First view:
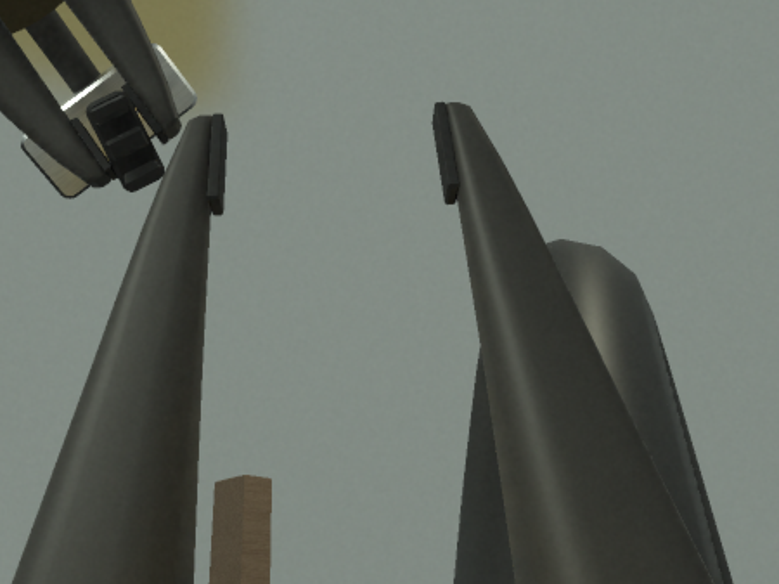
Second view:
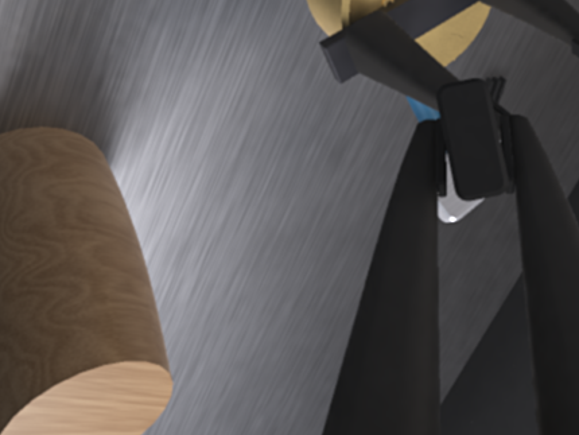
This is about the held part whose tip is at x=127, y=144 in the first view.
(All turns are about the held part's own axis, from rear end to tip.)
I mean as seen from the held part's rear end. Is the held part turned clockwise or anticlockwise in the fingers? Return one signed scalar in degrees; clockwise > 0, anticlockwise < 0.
-9

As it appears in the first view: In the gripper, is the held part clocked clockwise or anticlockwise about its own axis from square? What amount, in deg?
Clockwise, 9 degrees

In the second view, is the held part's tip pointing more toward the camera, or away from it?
Away

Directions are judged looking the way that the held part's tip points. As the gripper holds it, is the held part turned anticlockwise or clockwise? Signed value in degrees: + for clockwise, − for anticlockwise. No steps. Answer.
-9
